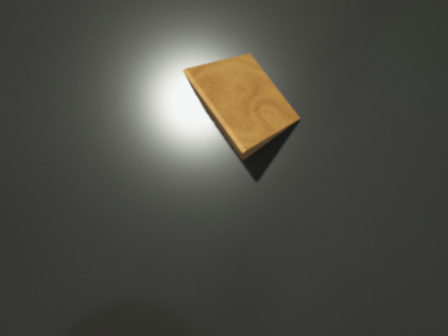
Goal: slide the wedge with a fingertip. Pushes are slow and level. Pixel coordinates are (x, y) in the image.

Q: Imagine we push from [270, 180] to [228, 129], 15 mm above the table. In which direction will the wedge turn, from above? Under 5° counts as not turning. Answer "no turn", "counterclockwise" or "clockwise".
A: clockwise
